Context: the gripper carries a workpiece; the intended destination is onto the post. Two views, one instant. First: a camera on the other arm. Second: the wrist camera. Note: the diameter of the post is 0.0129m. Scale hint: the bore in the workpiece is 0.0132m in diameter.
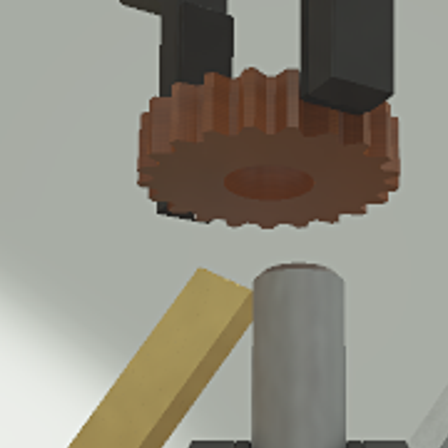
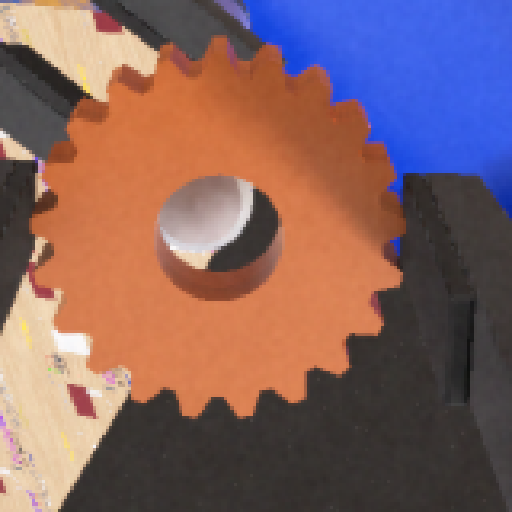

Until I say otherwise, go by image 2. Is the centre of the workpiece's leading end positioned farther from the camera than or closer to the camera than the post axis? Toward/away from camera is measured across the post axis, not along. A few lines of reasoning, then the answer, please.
Image 2: leading end at (219, 212), post at (197, 202)
Image 1: leading end at (268, 183), post at (298, 274)
Let g be the gap along the axis, d the offset away from image 2's camera, and s the offset to the right in image 2
s ≈ 2.5 mm
In image 2 it looks 0.8 mm out along the axis: 0.3 g + 0.95 d - 0.02 s = 0.8
In image 1 it looks 13.3 mm out along the axis: 0.95 g - 0.15 d - 0.28 s = 13.3
Solving: g = 14.2 mm, d = -3.6 mm
So: Closer

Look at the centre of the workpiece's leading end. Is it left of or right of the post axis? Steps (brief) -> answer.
Leading end at (219, 212), post at (197, 202)
Gap along the axis ≈ 14.2 mm
Pushed straight on, it lands at (220, 174)
Its miss has a component of 21.8 px right
Scale that way ≈ 8.59 px/mm
Offset = 21.8 / 8.59 = 2.5 mm
So: Right
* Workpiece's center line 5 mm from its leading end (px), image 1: (269, 151)
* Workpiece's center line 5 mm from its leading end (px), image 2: (218, 227)
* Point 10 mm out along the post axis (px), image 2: (194, 230)
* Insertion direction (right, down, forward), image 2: [-0.01, -0.11, 0.99]
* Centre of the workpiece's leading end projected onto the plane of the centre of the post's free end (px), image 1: (268, 275)

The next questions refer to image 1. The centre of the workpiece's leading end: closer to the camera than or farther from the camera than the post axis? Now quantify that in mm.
0.6 mm farther
